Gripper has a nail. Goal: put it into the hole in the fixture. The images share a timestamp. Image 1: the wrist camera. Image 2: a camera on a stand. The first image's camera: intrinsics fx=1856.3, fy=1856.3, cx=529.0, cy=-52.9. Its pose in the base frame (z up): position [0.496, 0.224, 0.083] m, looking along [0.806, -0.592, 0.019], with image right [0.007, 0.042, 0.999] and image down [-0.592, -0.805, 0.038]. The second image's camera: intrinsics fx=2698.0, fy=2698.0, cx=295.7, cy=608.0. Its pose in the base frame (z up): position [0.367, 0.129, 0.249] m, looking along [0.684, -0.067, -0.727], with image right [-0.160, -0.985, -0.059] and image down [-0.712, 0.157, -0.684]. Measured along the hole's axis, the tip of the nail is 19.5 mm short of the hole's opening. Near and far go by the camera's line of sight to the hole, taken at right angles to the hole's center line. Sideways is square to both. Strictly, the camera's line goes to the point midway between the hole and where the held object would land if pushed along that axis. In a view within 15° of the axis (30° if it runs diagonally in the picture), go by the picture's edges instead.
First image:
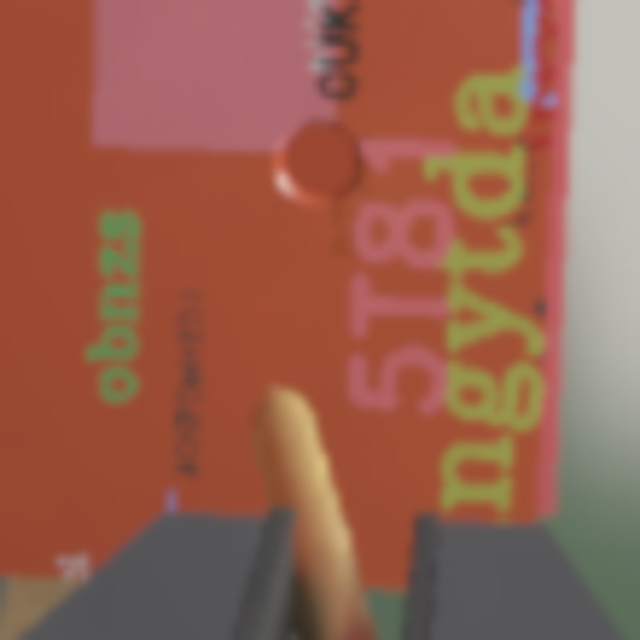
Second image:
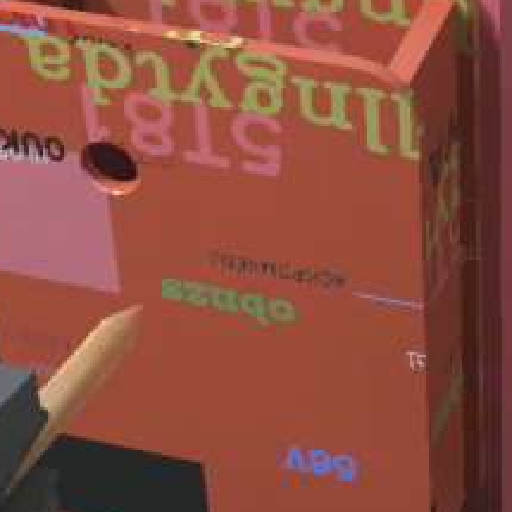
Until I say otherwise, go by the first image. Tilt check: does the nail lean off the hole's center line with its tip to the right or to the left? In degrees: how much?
12° left

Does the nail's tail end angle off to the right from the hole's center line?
Yes

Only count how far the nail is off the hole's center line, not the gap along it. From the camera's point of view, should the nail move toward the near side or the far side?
Toward the near side.

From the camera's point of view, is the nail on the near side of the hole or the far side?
The far side.
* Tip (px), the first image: (271, 388)
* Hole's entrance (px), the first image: (318, 162)
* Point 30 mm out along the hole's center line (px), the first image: (272, 274)
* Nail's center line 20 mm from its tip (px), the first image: (303, 509)
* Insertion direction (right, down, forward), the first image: [-0.01, -0.12, 0.99]
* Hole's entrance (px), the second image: (109, 168)
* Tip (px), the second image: (139, 307)
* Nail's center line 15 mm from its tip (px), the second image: (81, 375)
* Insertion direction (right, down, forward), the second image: [0.34, -0.70, 0.63]
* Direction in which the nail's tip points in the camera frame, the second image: [0.34, -0.54, 0.77]
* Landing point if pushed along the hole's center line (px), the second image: (208, 193)
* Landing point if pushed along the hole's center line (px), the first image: (301, 301)

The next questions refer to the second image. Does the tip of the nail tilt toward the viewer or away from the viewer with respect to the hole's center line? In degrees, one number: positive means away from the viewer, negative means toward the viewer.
11

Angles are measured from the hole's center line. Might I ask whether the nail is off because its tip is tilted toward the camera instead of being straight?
No
